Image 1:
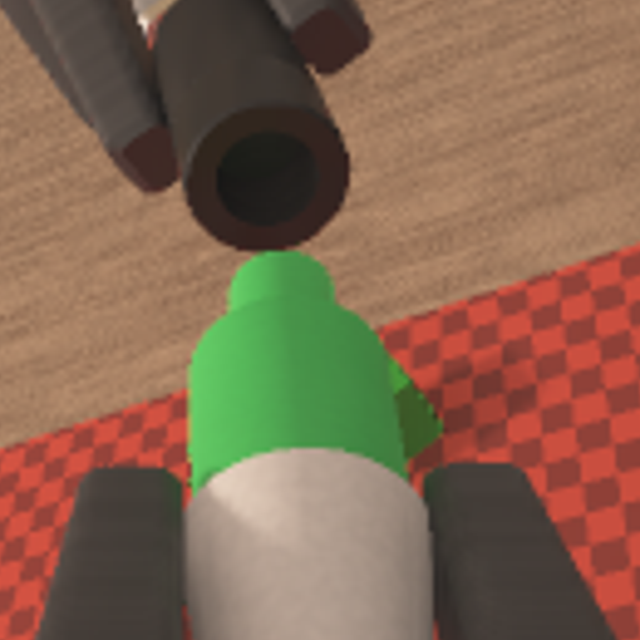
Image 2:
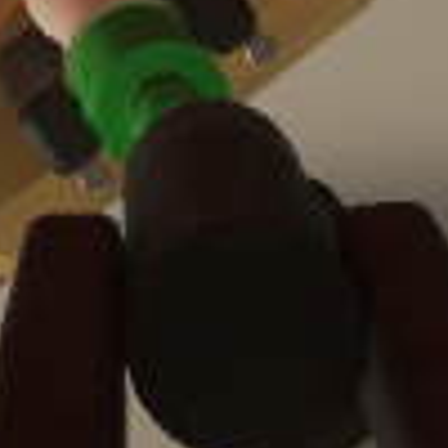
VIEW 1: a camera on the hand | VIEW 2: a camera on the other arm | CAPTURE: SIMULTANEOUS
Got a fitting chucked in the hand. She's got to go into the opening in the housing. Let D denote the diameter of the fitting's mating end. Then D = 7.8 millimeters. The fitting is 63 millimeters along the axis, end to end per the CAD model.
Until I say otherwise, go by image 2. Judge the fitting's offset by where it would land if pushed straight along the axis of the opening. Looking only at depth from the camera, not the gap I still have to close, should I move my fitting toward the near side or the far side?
Toward the near side.
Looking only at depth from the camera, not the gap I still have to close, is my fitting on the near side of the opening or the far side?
It's on the far side.
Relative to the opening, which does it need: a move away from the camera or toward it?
toward
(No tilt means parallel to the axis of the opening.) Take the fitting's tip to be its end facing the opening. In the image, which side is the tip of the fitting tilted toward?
Right
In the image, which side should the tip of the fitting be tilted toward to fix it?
Left
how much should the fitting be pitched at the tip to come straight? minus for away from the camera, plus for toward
+6°
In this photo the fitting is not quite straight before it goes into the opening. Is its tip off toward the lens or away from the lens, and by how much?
Away from the lens, 6°
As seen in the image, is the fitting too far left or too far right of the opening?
Too far left
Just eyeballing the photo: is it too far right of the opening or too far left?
It's too far left.
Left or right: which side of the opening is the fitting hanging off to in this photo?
left
